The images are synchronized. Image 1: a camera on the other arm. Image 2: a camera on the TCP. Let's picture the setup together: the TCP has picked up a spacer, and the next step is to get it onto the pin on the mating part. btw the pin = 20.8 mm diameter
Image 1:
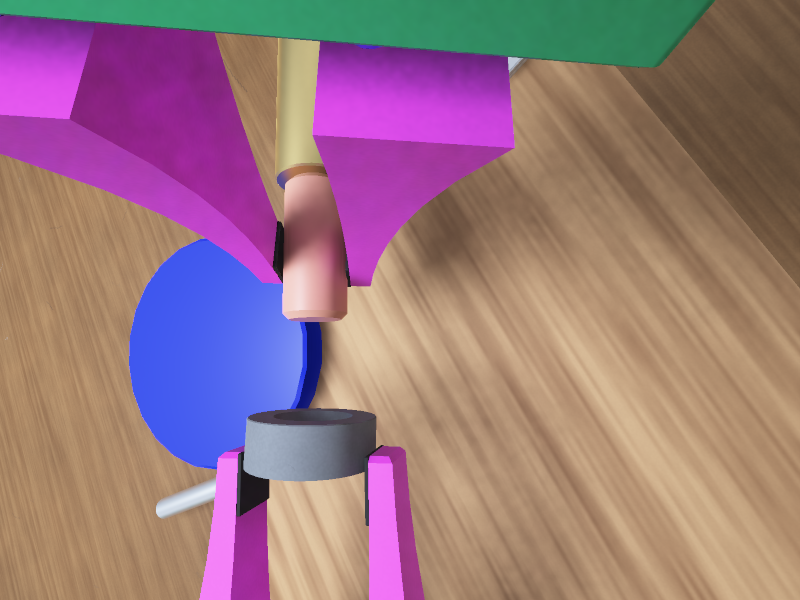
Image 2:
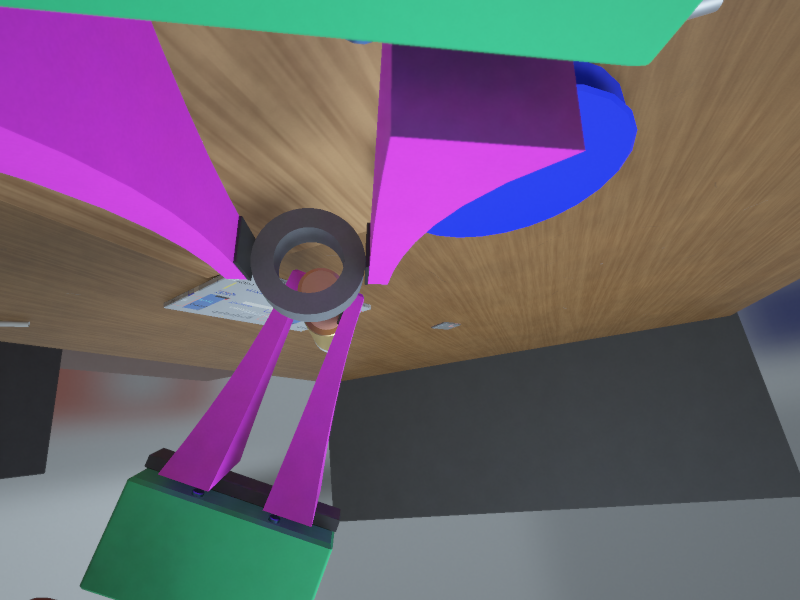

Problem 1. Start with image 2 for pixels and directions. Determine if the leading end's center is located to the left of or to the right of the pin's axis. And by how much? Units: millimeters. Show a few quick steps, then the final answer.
Leading end at [311, 271], pin at [320, 288]
Gap along the axis ≈ 29.8 mm
Pushed straight on, it lands at [318, 293]
Its miss has a component of 3.8 px to the left
Scale that way ≈ 2.27 px/mm
Offset = 3.8 / 2.27 = 1.7 mm
Final answer: Left, 1.7 mm
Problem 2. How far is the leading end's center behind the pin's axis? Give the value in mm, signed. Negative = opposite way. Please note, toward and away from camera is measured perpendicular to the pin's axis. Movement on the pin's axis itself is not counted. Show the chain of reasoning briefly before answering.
Image 2: leading end at [311, 271], pin at [320, 288]
Image 1: leading end at [313, 415], pin at [315, 319]
Let g be the gap along the axis, d the offset away from image 2's camera, and s the offset to the right in image 2
s ≈ -1.7 mm
In image 2 it looks 6.7 mm out along the axis: 0.3 g + 0.95 d + 0.01 s = 6.7
In image 1 it looks 29.4 mm out along the axis: 1.0 g + 0.07 d + 0.07 s = 29.4
Solving: g = 29.7 mm, d = -2.3 mm
Final answer: -2.3
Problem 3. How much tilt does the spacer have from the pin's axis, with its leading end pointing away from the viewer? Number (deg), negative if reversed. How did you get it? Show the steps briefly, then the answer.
Leading end at [311, 271]
10 mm back along its center line: [310, 263]
If it were straight, that would be at [309, 262]
The difference has a component of 0.7 px toward the viewer
At about 2.68 px/mm, that's 0.7 / 2.68 = 0.3 mm
Its rear end leans asin(0.3 / 10) = 2° that way, so its leading end points away from the viewer
Final answer: 2
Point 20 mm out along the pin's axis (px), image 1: [315, 382]
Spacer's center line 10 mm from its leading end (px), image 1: [312, 449]
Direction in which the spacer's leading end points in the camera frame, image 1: [0.02, -0.99, 0.15]
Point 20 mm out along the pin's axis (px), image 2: [316, 273]
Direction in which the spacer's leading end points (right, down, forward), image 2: [-0.15, 0.24, 0.96]
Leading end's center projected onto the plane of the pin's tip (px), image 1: [314, 318]
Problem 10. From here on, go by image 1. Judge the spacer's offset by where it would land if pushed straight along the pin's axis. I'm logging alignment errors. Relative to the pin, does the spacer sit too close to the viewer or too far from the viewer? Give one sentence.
It sits too close to the viewer.
